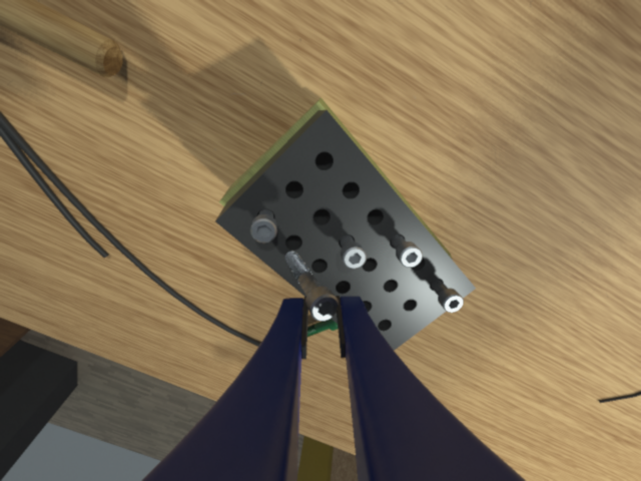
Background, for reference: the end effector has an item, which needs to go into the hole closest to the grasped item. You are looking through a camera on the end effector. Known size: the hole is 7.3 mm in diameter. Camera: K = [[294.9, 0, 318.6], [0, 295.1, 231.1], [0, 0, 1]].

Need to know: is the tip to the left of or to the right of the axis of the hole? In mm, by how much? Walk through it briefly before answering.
Tip at x=291, y=257, hole at x=294, y=242
Gap along the axis ≈ 3.1 mm
Pushed straight in, it lands at x=291, y=253
Its miss has a component of 3.4 px to the left
Scale that way ≈ 2.34 px/mm
Offset = 3.4 / 2.34 = 1.5 mm
=> 1.5 mm left

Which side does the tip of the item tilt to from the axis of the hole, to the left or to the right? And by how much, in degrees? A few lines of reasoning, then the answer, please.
Tip at x=291, y=257
30 mm back along its center line: x=315, y=292
If it were straight, that would be at x=294, y=298
The difference has a component of 21.2 px to the right
At about 3.03 px/mm, that's 21.2 / 3.03 = 7.0 mm
Its tail end leans asin(7.0 / 30) = 13° that way, so its tip points to the left
=> 13 deg left

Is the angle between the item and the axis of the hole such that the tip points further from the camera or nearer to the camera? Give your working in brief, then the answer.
Tip at x=291, y=257
30 mm back along its center line: x=315, y=292
If it were straight, that would be at x=294, y=298
The difference has a component of 2.2 px nearer to the camera
At about 2.56 px/mm, that's 2.2 / 2.56 = 0.9 mm
Its tail end leans asin(0.9 / 30) = 2° that way, so its tip points further from the camera
=> further

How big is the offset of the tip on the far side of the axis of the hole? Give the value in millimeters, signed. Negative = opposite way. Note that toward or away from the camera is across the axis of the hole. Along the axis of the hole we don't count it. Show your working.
Tip at x=291, y=257, hole at x=294, y=242
Gap along the axis ≈ 3.1 mm
Pushed straight in, it lands at x=291, y=253
Its miss has a component of 11.1 px further from the camera
Scale that way ≈ 2.11 px/mm
Offset = 11.1 / 2.11 = 5.3 mm
=> 5.3

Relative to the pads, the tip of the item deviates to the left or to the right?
left
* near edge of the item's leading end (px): x=291, y=250
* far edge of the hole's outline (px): x=294, y=250
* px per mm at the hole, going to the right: 2.4
